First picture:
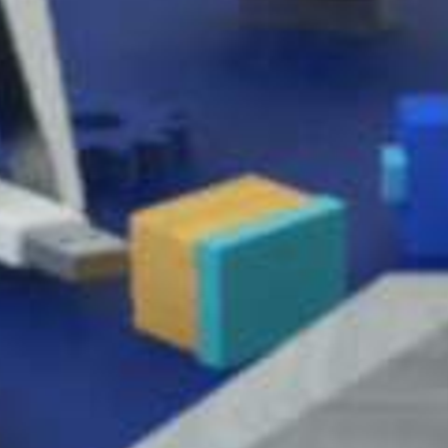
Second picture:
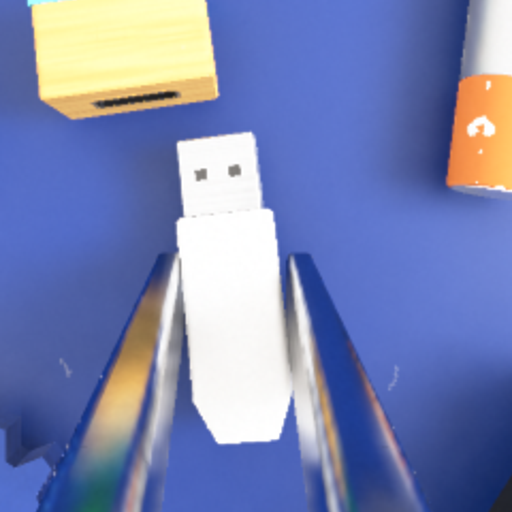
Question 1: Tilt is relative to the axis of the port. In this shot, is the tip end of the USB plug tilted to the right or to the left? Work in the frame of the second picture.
It's tilted to the right.
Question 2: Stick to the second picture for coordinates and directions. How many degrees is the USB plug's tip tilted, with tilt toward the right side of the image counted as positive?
1.8°
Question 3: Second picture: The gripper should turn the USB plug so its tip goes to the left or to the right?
So the tip goes to the left.
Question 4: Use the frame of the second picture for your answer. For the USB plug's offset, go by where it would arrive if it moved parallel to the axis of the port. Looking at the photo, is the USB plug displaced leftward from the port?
No
